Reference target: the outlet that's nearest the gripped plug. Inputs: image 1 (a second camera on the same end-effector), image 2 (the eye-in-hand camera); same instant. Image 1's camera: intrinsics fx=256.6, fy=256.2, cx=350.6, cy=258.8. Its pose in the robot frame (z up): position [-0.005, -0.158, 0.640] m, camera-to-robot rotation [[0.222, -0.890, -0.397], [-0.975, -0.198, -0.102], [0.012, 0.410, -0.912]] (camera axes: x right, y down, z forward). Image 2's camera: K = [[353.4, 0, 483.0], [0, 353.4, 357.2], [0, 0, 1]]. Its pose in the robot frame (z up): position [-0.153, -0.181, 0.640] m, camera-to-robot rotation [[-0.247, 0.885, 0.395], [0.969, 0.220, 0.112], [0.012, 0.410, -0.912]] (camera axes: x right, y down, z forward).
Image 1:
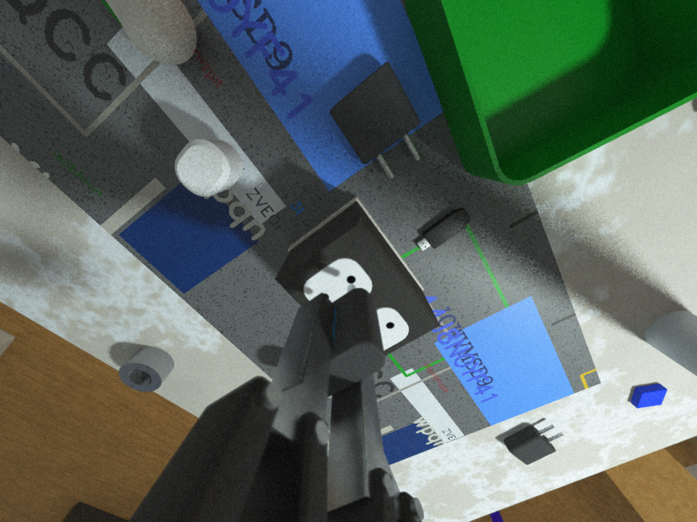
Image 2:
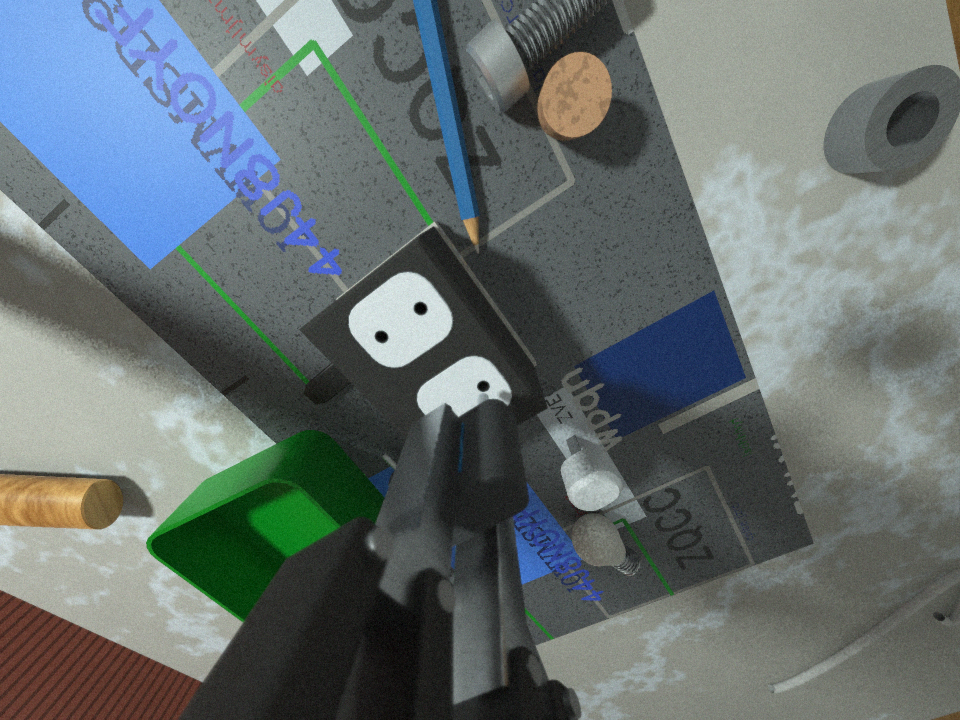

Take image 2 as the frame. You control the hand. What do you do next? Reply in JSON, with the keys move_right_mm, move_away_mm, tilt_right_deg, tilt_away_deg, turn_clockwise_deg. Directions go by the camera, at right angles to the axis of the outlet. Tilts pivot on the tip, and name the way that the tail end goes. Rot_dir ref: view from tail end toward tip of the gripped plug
{"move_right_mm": 0.1, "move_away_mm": -0.2, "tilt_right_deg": 0, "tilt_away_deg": 0, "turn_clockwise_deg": 0}
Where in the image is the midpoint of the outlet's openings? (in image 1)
[337, 288]
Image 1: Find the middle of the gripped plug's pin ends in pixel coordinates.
[337, 296]
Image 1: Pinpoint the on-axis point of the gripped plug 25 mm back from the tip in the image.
[335, 326]
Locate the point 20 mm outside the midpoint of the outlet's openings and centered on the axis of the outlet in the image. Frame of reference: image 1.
[336, 309]
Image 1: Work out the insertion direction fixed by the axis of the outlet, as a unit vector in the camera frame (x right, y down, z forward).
[-0.01, -0.41, 0.91]
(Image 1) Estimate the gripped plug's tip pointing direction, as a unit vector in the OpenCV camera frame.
[-0.01, -0.41, 0.91]
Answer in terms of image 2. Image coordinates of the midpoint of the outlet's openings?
[464, 398]
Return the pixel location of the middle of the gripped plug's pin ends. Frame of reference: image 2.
[463, 409]
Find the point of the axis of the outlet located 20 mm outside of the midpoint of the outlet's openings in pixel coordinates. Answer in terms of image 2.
[462, 426]
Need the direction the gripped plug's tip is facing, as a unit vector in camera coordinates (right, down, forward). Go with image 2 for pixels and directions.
[-0.01, -0.41, 0.91]
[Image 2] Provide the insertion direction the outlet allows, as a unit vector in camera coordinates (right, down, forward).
[-0.01, -0.41, 0.91]
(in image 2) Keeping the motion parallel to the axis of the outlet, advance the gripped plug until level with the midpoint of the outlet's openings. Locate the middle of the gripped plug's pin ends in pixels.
[464, 398]
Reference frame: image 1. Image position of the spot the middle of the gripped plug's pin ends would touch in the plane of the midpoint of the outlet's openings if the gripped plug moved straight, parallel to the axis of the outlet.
[337, 288]
